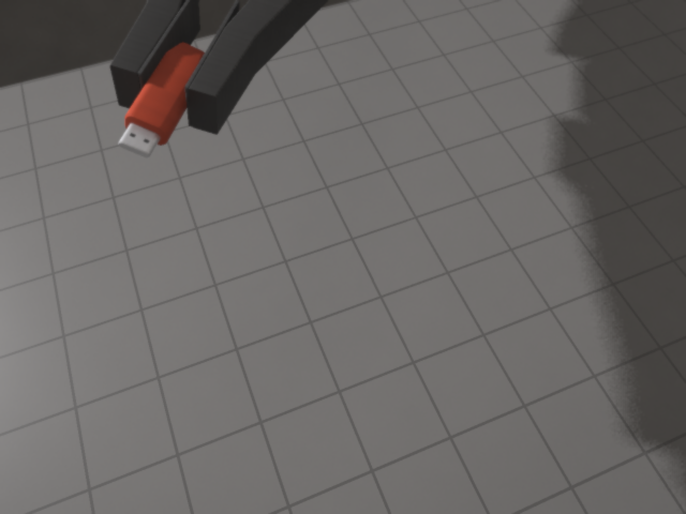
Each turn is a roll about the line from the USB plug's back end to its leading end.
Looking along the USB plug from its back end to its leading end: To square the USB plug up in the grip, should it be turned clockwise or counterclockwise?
clockwise
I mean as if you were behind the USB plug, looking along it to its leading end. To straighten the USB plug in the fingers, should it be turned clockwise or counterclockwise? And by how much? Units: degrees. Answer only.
clockwise, 11°
